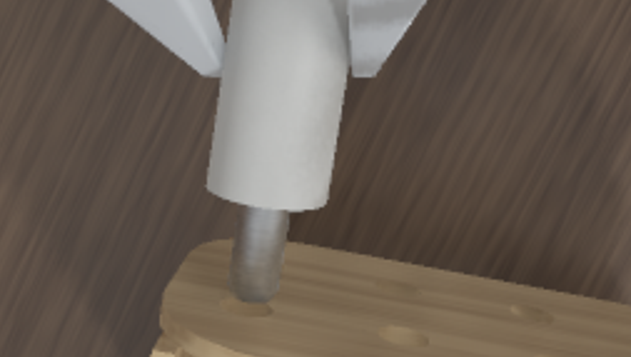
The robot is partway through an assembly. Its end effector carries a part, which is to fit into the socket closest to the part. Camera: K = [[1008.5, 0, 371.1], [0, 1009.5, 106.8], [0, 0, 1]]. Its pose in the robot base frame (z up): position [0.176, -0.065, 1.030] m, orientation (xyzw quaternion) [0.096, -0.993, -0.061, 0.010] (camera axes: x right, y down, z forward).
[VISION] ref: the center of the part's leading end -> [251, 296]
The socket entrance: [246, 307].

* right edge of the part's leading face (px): [271, 299]

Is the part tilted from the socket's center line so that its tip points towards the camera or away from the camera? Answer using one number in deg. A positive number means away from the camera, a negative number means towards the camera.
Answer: 1

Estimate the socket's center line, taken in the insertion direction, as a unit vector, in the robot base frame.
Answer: [0.00, 1.00, 0.00]
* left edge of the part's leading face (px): [231, 293]
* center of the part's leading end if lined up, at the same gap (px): [247, 303]
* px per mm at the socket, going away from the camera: 2.3

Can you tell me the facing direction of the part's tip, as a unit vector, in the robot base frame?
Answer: [-0.03, 1.00, -0.02]

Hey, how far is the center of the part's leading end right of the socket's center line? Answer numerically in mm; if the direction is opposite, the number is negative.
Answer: 0.4
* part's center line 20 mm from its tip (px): [270, 167]
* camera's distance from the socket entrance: 15.3 cm
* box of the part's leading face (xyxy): [231, 289, 271, 303]

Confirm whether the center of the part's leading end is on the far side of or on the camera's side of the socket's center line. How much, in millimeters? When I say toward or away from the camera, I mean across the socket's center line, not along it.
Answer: 3.4 mm to the far side

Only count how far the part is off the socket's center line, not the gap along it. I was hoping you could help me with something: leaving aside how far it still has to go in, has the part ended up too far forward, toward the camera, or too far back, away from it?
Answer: back

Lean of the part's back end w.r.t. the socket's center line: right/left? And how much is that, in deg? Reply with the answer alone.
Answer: 2 degrees left

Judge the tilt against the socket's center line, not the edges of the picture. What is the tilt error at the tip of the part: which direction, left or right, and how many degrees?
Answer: Right, 2°
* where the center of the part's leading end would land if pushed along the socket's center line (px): [250, 300]

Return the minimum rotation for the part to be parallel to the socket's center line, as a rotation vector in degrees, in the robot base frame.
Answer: [1, 0, -2]
